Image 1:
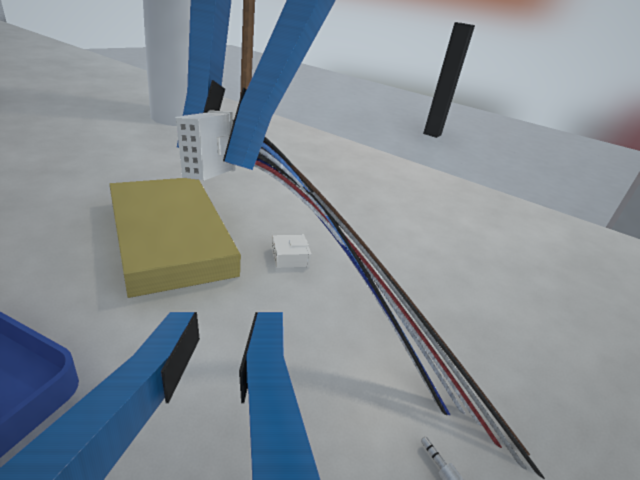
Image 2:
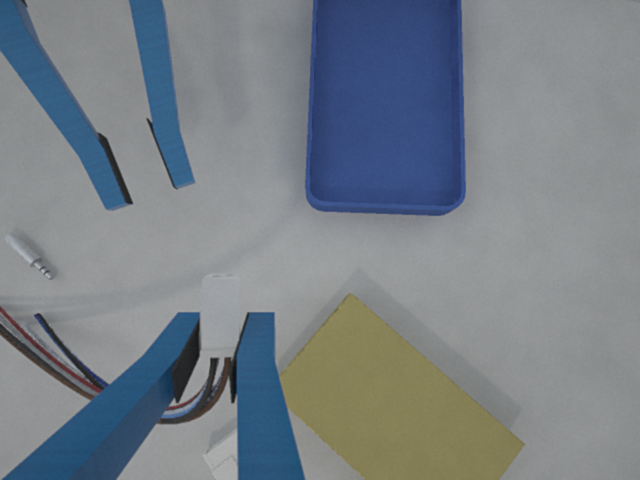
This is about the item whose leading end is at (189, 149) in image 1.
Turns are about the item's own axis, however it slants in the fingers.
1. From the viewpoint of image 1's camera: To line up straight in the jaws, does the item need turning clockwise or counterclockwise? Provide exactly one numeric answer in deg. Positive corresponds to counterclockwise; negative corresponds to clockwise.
-9
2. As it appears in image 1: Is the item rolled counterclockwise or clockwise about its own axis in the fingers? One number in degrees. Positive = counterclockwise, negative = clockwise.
+9
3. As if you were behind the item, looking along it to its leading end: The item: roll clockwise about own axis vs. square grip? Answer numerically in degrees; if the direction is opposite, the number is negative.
+9
